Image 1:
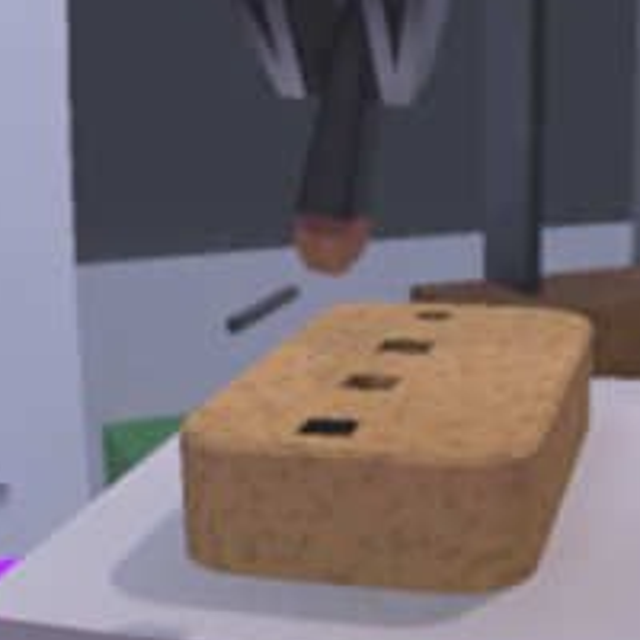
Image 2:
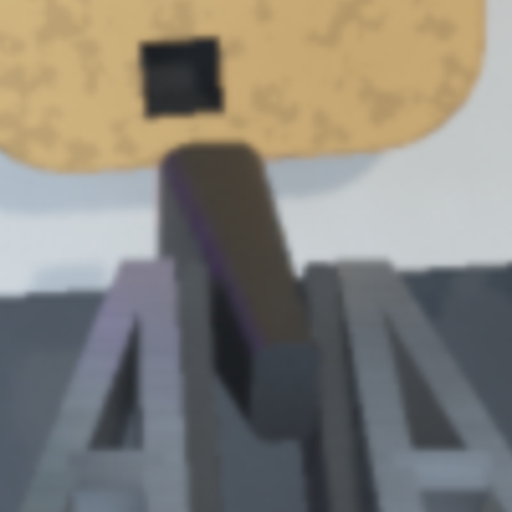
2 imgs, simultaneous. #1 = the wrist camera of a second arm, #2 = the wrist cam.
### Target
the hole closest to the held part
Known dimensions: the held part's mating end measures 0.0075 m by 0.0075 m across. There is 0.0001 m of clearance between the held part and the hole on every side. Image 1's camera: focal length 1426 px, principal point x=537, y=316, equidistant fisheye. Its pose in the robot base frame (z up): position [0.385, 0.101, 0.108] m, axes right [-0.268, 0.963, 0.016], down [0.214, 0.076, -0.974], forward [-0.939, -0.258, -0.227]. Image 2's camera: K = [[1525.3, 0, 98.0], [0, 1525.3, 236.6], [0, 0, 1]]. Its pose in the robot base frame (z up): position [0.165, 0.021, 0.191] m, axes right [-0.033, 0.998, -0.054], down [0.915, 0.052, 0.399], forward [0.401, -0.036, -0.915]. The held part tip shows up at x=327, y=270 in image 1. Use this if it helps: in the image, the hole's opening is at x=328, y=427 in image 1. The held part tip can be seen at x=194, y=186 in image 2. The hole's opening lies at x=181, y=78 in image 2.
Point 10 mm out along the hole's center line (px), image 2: x=181, y=111
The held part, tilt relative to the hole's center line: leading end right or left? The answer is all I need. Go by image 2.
Left
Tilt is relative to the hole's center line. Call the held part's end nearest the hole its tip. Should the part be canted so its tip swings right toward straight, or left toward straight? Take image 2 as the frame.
Right
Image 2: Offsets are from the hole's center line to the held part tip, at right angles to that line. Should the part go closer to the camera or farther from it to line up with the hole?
Closer
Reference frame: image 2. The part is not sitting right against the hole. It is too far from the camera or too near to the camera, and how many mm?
Too far from the camera, by 2 mm.
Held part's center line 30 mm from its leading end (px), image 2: x=261, y=336
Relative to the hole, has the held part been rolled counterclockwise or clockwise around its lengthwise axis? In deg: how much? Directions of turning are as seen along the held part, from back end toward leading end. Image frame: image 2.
Clockwise, 5°
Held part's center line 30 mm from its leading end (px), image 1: x=359, y=49
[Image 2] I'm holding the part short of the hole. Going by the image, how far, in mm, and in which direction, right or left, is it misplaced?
1 mm, right
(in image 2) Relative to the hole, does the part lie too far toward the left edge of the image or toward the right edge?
It lies too far toward the right edge.
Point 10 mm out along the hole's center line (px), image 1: x=327, y=358
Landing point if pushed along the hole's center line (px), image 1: x=330, y=432
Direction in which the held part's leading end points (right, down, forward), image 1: [-0.16, 0.96, 0.22]
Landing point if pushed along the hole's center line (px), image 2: x=193, y=101
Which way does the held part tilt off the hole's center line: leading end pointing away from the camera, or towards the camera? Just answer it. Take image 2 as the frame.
Away
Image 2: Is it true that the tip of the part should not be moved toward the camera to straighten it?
No
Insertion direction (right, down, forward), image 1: [-0.02, 0.97, 0.23]
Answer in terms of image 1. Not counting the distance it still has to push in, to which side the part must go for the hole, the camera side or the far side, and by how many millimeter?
To the far side, 3 mm.
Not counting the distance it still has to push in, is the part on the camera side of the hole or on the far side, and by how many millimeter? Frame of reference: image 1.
On the camera side, 3 mm.
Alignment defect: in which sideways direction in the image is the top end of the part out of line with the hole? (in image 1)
Right
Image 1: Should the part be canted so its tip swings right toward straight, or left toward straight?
Right
